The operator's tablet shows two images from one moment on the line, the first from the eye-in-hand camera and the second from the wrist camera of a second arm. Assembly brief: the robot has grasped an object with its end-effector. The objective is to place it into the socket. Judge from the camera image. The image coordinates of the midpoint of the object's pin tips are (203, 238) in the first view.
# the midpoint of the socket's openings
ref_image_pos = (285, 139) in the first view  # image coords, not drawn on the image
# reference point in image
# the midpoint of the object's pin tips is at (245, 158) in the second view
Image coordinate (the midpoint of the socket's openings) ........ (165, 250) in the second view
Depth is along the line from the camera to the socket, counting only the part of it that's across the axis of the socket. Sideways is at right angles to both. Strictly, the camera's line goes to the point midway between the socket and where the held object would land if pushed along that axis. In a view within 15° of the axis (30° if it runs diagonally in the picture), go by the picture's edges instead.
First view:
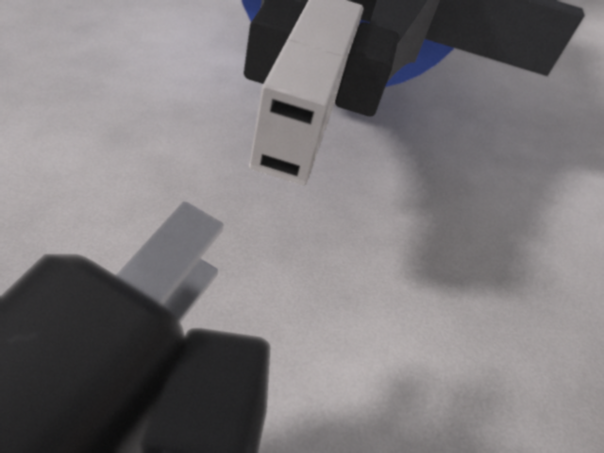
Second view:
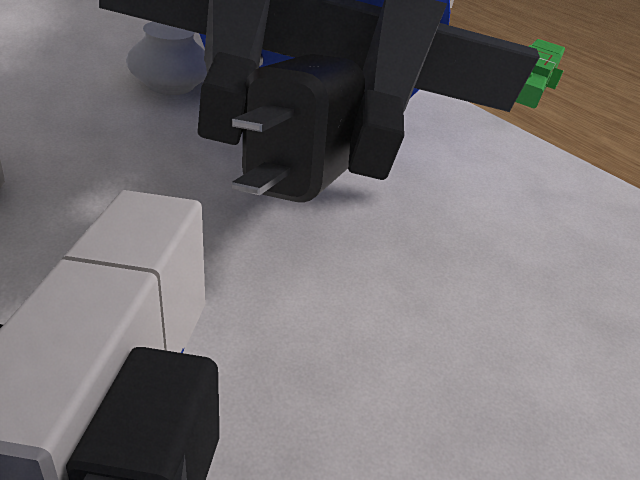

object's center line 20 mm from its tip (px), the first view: (108, 352)
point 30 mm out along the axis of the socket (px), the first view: (234, 259)
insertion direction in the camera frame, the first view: [0.23, -0.69, 0.68]
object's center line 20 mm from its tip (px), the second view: (287, 134)
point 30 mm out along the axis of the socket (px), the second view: (220, 163)
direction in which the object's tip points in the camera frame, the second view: [-0.35, 0.38, -0.85]
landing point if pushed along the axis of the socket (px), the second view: (197, 244)
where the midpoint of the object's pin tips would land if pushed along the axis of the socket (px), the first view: (261, 122)
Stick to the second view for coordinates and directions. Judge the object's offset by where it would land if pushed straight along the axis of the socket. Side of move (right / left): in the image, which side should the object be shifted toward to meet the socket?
Left
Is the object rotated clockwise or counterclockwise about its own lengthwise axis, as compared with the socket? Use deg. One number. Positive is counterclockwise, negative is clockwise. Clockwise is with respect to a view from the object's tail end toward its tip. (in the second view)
-2
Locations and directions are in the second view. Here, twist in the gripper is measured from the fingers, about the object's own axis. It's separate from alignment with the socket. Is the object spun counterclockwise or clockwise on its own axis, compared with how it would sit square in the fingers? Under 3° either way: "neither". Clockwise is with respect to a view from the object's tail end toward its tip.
clockwise
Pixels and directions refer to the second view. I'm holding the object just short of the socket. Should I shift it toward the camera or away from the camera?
I should shift it away from the camera.
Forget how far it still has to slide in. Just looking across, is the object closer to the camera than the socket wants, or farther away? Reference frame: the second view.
closer
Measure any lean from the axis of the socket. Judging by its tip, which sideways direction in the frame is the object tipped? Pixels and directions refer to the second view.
Left
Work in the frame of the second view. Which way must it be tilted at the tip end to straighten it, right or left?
right
